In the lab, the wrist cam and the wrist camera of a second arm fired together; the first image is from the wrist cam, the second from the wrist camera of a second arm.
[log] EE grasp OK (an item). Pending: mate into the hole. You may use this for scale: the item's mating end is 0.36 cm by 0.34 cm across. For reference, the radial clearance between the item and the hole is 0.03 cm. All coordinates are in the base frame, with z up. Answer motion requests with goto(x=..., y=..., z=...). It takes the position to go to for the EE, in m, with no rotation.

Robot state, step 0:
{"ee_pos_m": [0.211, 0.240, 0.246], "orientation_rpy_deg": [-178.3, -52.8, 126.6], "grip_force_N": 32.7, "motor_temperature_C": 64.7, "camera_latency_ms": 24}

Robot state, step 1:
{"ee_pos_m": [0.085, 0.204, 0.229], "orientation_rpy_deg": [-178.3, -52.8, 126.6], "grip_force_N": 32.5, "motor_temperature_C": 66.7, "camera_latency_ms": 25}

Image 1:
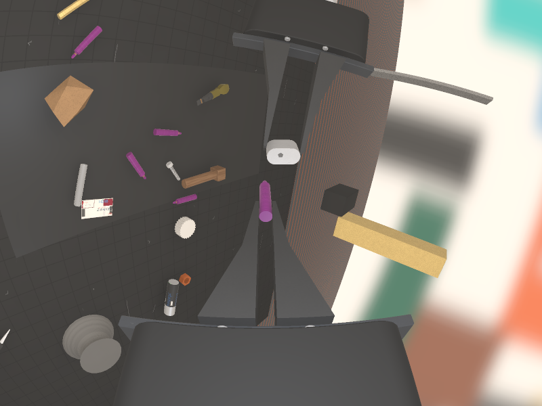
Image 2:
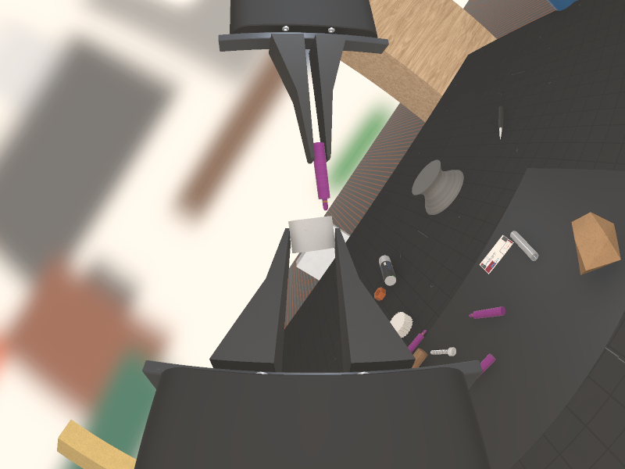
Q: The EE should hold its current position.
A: goto(x=0.085, y=0.204, z=0.229)
